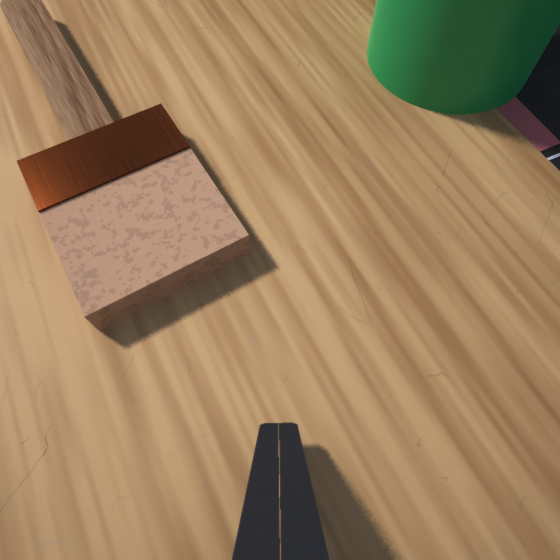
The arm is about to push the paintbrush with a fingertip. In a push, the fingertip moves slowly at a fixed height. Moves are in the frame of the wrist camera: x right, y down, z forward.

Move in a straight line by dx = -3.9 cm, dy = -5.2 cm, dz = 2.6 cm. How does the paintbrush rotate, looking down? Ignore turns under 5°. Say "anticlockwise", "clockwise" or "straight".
straight
